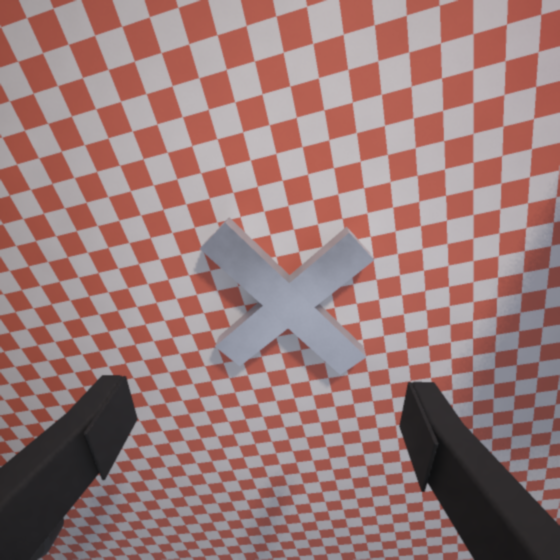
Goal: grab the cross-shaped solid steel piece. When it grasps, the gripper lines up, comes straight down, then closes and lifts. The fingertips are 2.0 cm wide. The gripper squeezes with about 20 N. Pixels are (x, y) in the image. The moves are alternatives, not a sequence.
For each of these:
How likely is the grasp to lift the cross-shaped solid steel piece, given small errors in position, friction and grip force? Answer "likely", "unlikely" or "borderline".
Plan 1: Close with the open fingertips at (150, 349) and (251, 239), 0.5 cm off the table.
borderline
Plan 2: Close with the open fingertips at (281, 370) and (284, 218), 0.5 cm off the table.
likely
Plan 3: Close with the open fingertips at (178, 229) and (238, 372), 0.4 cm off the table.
unlikely
